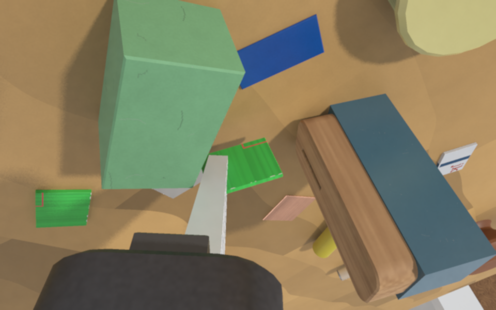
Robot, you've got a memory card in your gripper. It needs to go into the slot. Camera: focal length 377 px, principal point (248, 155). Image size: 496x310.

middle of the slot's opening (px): (310, 167)
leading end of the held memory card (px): (273, 156)
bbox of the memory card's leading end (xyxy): [264, 137, 283, 176]
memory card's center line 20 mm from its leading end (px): (230, 168)
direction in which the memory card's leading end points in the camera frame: [0.95, -0.28, 0.12]
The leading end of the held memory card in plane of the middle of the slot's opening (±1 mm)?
no
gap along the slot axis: 19.5 mm
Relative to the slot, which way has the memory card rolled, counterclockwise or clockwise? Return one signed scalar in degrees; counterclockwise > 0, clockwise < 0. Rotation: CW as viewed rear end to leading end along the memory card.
9.1
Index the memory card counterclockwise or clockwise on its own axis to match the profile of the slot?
clockwise
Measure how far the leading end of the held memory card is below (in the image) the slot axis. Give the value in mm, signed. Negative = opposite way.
-9.2
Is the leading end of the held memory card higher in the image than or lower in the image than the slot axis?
higher
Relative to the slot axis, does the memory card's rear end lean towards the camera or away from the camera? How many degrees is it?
away, 2.2 deg
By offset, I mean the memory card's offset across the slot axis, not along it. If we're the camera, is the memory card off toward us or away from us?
toward us
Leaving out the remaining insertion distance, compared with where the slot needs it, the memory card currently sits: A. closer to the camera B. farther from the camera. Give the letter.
A
